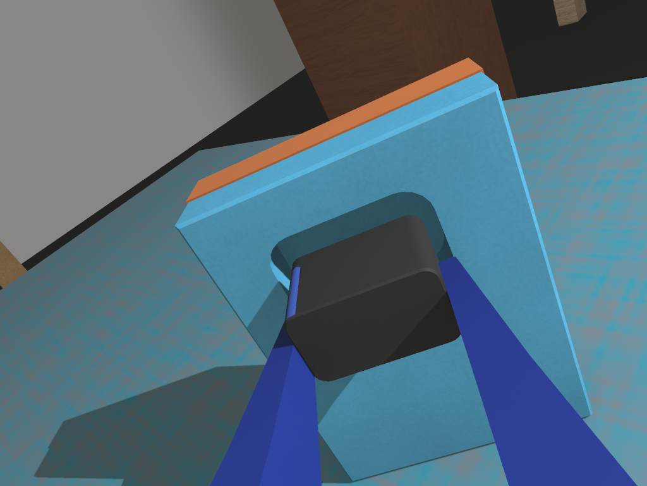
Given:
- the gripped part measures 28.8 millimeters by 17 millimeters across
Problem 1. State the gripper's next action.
It's lined up and straight, so slide it straight in.
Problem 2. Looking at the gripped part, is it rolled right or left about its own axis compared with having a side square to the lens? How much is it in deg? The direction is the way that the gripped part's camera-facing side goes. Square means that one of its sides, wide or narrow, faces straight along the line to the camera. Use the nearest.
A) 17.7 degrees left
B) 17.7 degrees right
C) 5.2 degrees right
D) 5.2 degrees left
A
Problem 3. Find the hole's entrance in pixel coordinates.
(361, 263)
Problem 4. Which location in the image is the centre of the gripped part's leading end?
(366, 268)
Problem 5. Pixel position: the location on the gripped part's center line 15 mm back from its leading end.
(371, 312)
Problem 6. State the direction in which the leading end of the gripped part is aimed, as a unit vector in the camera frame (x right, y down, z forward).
[0.01, -0.50, 0.87]
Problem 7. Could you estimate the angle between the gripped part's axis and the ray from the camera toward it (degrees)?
33.0
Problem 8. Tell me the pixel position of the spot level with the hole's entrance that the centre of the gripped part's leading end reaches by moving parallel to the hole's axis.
(366, 264)
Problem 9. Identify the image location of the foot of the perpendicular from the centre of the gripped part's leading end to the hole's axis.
(362, 267)
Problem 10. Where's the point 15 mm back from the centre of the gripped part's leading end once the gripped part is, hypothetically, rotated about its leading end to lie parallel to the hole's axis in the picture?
(371, 312)
